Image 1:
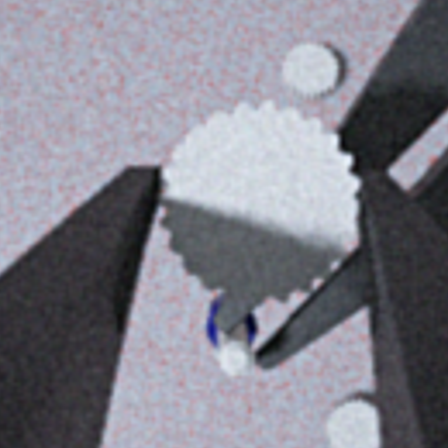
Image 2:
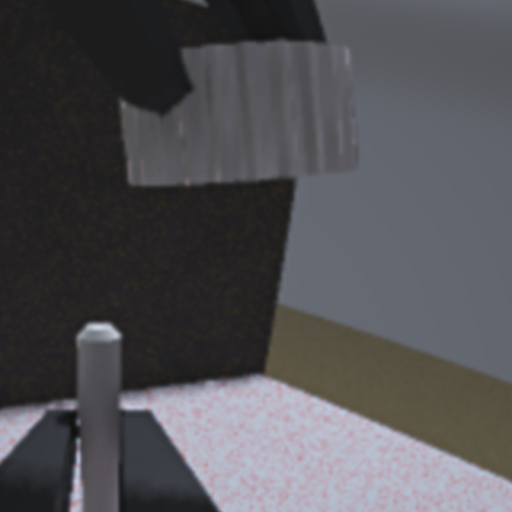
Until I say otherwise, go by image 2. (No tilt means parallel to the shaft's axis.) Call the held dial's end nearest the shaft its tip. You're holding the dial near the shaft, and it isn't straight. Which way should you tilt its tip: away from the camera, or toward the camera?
toward
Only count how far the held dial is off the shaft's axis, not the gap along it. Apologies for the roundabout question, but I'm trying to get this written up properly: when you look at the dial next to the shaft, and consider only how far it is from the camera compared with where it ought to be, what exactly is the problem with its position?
It's too close to the camera
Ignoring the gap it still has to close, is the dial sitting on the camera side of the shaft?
Yes
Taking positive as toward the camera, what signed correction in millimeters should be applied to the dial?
-21 mm
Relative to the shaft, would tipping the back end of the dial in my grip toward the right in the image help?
Yes
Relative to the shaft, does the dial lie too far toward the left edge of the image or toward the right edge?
It lies too far toward the right edge.
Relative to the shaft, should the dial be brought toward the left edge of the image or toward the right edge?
It should be brought toward the left edge.
